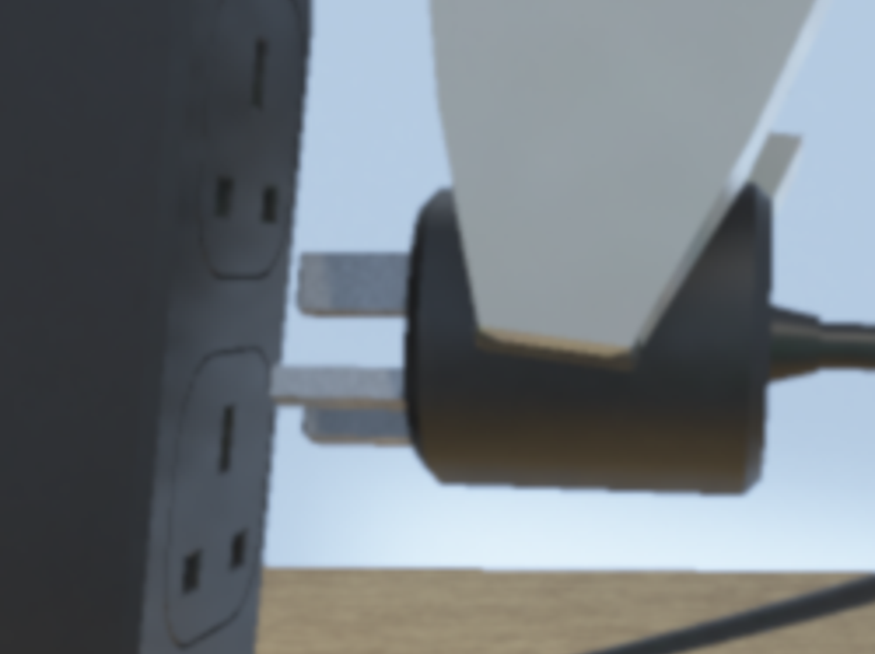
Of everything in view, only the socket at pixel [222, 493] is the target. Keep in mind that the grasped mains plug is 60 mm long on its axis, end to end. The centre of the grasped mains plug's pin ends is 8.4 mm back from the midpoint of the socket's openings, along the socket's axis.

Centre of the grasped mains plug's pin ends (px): (295, 338)
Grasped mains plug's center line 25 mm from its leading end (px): (484, 340)
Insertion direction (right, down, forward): [-0.93, -0.12, 0.35]
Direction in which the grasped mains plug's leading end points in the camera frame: [-0.95, -0.03, 0.32]
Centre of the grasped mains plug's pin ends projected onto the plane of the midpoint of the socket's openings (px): (235, 332)
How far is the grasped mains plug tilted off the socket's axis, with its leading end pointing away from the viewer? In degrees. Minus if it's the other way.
-2.1
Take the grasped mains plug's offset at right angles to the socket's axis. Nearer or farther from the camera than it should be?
nearer
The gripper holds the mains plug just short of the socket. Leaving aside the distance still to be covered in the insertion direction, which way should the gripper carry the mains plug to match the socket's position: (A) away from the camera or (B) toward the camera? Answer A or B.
A
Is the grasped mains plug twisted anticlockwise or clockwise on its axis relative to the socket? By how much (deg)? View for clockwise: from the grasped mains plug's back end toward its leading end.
Clockwise, 17.8°
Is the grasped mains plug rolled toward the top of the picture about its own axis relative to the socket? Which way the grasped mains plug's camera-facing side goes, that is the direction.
Yes
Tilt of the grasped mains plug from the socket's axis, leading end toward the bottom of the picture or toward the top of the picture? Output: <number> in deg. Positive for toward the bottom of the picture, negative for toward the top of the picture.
4.9
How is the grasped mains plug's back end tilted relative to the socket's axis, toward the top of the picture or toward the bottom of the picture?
Up
